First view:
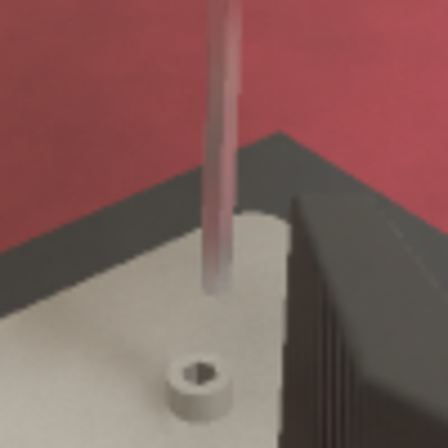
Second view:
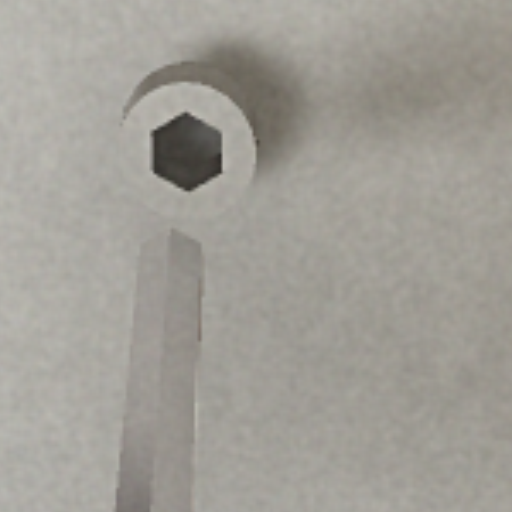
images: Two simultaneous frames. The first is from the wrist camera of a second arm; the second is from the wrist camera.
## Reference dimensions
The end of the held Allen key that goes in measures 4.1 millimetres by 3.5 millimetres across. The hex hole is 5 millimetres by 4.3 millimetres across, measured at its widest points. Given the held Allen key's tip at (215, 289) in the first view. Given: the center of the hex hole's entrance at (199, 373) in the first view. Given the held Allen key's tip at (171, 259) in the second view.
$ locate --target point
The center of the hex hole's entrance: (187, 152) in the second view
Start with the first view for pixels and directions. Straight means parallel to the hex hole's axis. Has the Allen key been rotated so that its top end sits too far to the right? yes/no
yes

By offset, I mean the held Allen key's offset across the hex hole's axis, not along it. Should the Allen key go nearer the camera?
Yes

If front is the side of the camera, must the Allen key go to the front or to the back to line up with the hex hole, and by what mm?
To the front, 1.2 mm.

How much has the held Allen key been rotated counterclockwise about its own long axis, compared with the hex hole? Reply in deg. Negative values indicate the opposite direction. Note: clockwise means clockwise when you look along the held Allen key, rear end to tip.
0

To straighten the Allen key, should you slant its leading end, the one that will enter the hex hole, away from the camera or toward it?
away

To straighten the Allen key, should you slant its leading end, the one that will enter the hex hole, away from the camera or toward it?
away

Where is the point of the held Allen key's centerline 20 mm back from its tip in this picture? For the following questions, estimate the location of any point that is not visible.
(220, 147)

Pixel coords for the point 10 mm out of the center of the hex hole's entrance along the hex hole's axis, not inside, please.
(197, 312)

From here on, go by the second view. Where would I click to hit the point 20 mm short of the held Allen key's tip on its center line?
(161, 411)

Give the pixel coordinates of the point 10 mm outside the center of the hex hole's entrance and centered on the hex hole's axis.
(179, 200)

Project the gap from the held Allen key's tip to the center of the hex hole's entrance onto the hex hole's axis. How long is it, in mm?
12.6 mm

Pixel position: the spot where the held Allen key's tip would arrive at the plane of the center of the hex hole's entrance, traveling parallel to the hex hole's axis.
(181, 195)

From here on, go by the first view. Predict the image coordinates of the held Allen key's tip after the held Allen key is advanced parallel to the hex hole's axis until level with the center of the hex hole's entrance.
(217, 366)
